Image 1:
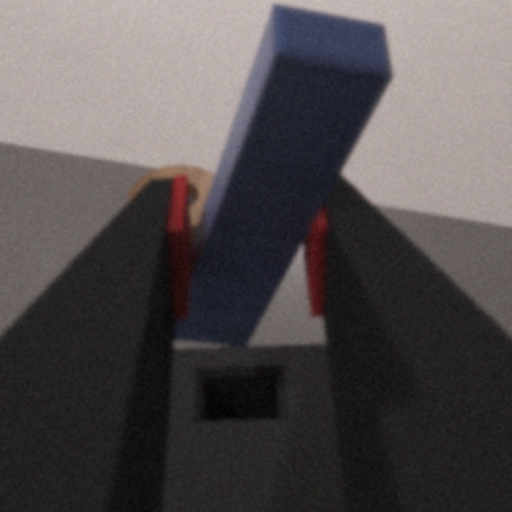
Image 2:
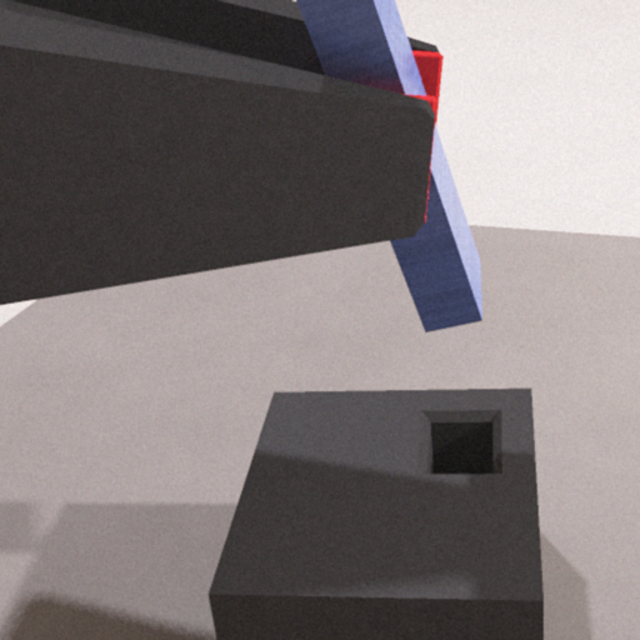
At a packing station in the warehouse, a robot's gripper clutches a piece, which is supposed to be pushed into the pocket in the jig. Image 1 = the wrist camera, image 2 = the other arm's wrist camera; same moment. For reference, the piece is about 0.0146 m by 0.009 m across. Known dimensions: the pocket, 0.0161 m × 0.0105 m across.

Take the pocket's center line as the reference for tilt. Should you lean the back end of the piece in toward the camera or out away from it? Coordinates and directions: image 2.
away
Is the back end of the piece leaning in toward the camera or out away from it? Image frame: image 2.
toward
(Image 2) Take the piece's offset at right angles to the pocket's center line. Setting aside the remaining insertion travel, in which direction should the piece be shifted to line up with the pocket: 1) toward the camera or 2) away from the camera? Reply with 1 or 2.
1
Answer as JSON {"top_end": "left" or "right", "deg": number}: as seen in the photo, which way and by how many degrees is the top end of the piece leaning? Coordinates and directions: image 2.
{"top_end": "left", "deg": 13.1}
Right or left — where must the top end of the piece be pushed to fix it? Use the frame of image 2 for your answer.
It must be pushed to the right.
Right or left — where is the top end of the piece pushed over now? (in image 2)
It is pushed over to the left.
